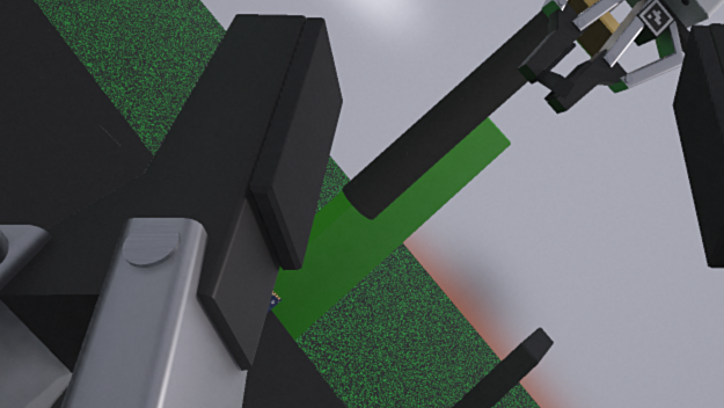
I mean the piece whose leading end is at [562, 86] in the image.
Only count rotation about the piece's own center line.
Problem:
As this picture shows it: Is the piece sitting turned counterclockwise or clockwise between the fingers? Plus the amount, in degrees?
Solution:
16° counterclockwise
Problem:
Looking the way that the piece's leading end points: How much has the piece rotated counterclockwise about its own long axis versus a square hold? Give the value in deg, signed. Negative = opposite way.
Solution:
-16
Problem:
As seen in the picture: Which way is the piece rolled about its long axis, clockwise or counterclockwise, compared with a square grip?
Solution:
Counterclockwise
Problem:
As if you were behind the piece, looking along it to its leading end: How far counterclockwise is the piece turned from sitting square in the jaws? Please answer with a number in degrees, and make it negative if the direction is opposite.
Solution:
-16
